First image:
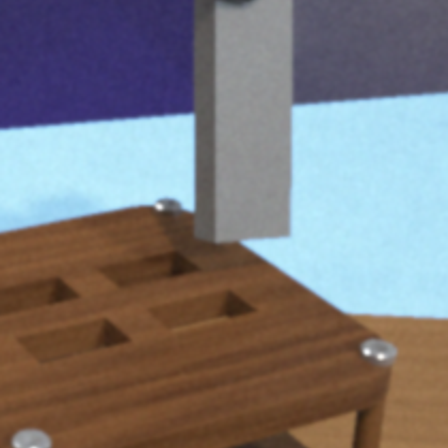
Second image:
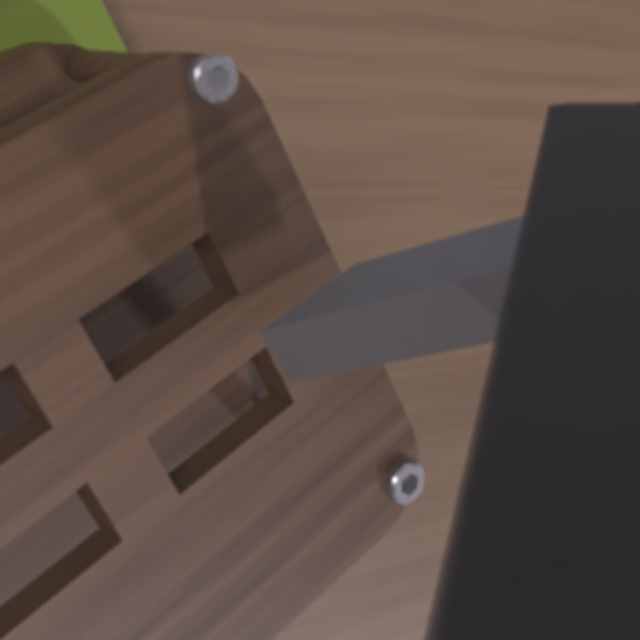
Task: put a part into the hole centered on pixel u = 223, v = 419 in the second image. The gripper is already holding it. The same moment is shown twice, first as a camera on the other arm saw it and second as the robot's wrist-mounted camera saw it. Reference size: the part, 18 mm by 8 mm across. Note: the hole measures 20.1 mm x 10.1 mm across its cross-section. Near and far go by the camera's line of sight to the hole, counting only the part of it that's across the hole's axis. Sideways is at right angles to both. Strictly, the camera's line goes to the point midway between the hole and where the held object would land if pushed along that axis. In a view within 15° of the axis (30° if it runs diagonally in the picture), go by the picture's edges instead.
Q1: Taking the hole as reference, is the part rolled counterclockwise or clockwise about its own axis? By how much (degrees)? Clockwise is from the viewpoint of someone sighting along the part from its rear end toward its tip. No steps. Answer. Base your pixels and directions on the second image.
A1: clockwise, 4°
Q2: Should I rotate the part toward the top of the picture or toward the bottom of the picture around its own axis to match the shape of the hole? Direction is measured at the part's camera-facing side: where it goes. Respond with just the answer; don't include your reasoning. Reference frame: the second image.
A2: down
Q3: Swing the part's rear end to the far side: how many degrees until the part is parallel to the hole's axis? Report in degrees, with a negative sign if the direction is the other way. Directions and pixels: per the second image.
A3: 9
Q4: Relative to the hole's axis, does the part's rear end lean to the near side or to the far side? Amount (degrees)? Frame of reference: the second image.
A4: near side, 9°
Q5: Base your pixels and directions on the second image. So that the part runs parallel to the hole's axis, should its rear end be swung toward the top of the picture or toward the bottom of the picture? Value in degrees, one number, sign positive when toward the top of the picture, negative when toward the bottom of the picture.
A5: -15
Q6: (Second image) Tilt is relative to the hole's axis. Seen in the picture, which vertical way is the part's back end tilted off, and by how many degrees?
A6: Up, 15°
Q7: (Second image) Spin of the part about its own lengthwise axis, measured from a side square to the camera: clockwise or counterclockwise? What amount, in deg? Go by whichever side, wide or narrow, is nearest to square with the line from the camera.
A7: counterclockwise, 20°
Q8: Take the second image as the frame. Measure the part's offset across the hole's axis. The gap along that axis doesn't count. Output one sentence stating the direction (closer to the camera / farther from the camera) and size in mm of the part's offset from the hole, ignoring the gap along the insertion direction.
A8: The part is 3 mm farther from the camera.
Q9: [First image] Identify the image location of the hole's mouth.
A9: (201, 309)
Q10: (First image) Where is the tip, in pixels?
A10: (242, 237)
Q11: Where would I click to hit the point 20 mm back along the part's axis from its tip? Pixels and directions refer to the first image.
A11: (243, 139)
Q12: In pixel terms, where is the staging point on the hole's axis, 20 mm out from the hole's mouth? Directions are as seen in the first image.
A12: (209, 217)
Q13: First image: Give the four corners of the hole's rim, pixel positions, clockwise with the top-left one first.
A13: (144, 308), (228, 289), (258, 311), (173, 331)
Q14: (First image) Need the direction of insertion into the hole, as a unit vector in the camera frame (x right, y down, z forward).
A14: [-0.01, 0.94, 0.35]
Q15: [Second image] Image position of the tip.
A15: (323, 321)
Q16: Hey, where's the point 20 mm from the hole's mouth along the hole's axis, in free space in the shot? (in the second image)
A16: (311, 452)
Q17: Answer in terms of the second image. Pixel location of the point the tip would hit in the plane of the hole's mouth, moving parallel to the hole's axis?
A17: (283, 310)
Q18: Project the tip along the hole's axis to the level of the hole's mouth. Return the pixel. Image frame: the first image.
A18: (238, 278)
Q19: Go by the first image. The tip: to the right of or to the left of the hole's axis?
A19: right
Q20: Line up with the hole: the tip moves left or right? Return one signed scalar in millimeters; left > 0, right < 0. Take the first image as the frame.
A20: 7
